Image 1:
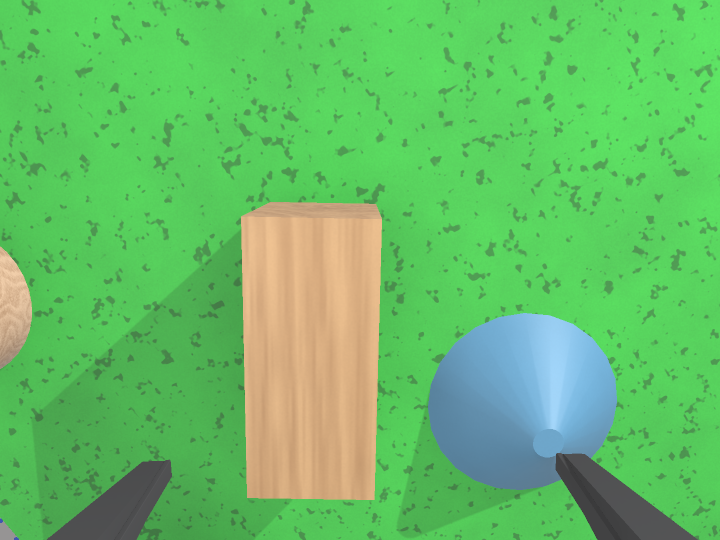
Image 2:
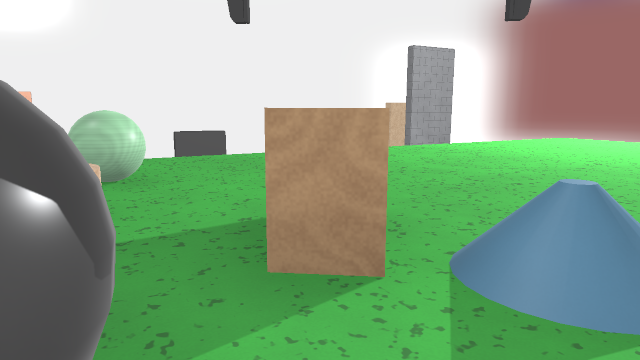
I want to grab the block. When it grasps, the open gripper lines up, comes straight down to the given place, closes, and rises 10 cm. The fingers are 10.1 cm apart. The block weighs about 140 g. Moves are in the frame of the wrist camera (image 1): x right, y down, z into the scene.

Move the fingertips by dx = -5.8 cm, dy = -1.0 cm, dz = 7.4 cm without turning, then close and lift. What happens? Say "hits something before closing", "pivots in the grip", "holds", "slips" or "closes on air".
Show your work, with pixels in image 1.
Open fingertips: (85, 377) and (342, 373)
Their height above the table: 1.8 cm
Way in: a finger hits the block at (342, 425).
Answer: hits something before closing

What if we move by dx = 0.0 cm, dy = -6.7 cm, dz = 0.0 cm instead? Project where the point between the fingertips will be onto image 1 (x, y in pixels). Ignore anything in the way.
(363, 209)

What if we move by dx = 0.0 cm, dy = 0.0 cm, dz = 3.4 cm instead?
(362, 427)
